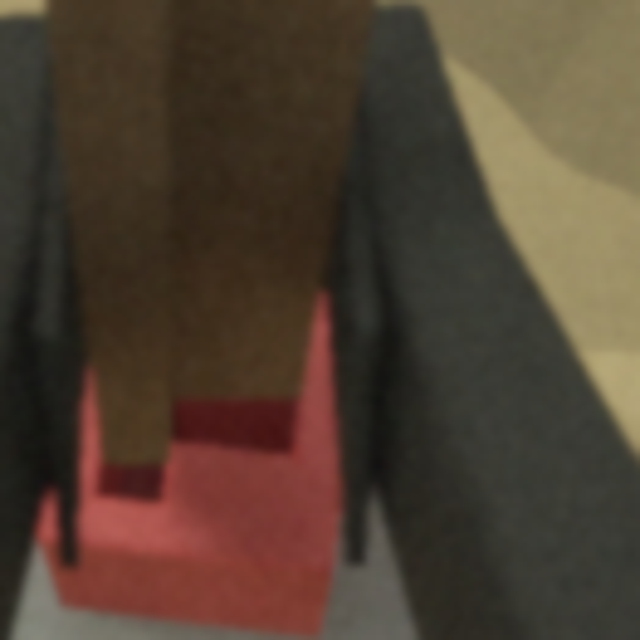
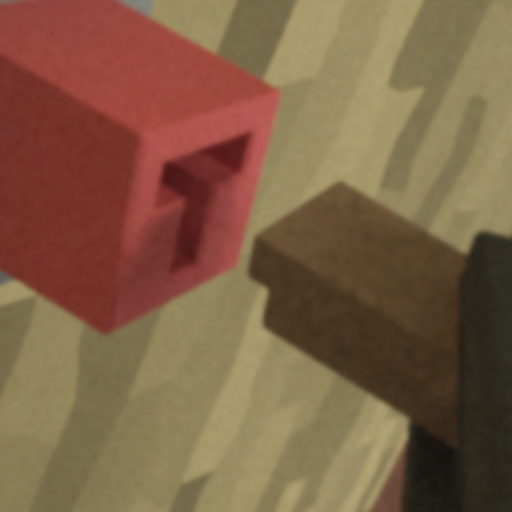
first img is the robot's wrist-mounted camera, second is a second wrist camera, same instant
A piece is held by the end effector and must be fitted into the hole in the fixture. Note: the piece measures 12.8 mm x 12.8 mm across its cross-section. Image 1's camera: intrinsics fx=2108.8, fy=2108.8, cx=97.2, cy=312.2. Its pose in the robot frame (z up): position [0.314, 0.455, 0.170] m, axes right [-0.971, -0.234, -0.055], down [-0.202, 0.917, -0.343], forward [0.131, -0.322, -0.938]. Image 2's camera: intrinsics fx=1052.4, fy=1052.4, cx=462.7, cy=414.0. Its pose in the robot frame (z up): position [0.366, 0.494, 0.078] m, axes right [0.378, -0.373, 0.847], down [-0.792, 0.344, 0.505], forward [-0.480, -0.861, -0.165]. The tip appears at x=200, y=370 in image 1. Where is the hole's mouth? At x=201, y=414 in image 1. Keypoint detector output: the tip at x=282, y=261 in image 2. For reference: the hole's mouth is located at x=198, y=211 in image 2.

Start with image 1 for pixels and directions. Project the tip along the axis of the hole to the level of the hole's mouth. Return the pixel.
x=202, y=414
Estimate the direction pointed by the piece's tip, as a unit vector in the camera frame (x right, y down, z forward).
[0.04, 0.34, 0.94]
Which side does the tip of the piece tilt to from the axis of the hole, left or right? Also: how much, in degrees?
1.1° left
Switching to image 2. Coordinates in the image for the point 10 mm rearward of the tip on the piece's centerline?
x=374, y=318
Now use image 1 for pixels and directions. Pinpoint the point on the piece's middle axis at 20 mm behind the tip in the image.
x=204, y=256
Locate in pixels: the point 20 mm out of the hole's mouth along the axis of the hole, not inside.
x=198, y=314
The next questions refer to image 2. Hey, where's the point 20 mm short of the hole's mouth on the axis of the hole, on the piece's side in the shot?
x=380, y=319
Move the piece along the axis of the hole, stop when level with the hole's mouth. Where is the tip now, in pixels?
x=198, y=212
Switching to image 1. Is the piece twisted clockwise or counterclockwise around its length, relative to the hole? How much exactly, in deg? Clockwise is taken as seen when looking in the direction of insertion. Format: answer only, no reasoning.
7.5° counterclockwise
